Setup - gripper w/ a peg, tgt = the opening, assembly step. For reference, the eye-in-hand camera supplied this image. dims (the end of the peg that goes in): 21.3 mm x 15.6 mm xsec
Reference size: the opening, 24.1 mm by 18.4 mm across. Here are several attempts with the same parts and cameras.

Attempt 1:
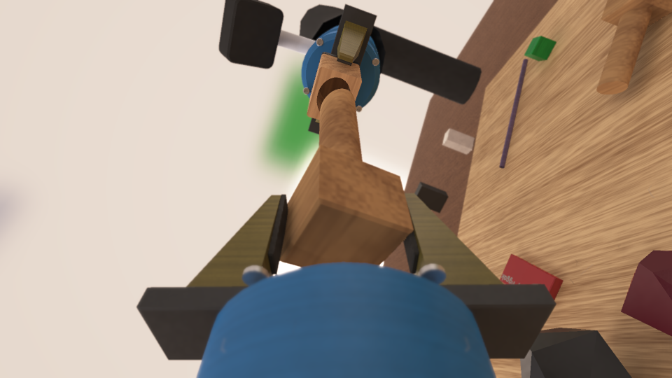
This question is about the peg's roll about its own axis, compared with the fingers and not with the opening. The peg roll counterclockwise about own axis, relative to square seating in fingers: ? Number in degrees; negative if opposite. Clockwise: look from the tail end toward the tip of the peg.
-28

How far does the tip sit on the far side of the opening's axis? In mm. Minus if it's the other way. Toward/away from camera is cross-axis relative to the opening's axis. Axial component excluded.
-5.9
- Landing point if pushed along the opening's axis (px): [337, 88]
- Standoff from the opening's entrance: 28.1 mm

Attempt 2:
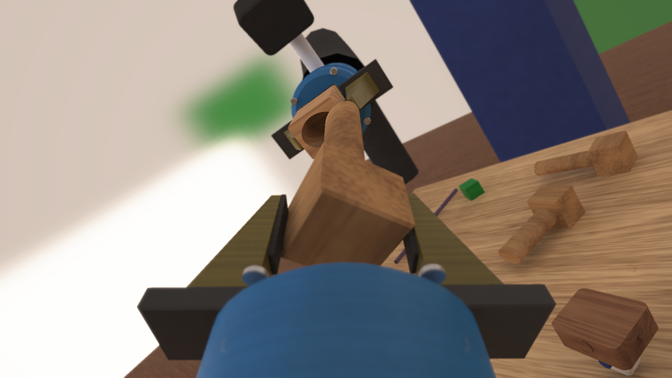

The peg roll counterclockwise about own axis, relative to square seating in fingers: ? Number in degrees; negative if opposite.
-28

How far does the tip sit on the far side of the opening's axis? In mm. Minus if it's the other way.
-12.5
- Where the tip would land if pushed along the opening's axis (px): [343, 112]
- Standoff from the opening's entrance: 12.2 mm

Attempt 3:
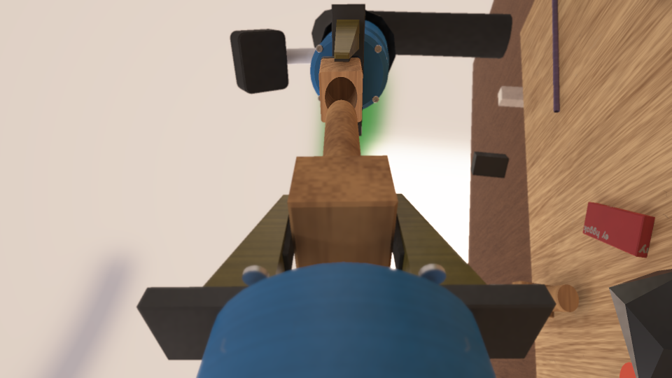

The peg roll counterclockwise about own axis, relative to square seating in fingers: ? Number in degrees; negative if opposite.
0

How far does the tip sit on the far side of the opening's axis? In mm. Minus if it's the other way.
0.0
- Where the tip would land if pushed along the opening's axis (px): [341, 98]
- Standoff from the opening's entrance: 30.0 mm

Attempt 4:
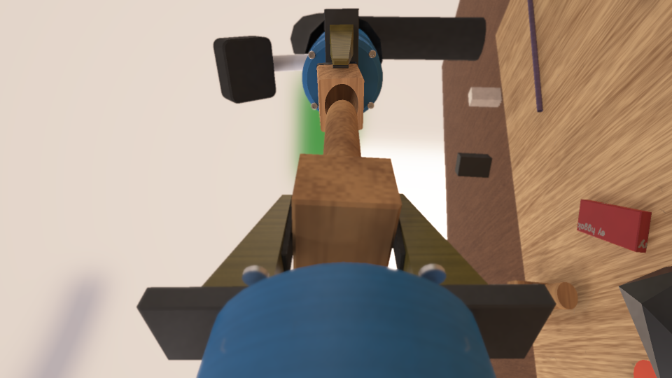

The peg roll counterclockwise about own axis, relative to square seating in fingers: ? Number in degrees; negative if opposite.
-4

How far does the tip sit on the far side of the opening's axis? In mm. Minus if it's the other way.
-0.6
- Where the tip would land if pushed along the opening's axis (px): [338, 105]
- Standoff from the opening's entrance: 19.6 mm

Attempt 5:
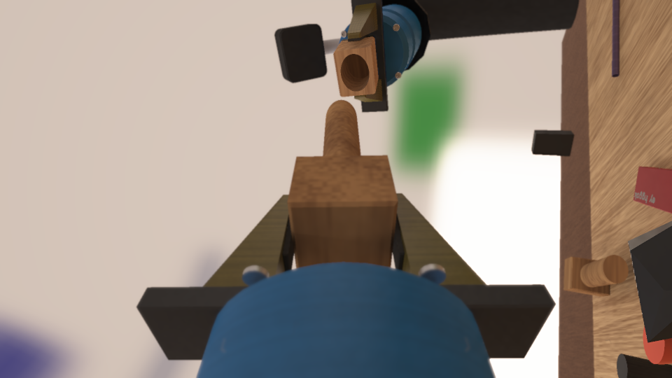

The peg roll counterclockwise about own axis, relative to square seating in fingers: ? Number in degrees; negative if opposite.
0

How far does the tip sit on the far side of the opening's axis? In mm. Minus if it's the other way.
1.8
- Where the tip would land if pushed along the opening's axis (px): [357, 77]
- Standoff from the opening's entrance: 64.8 mm
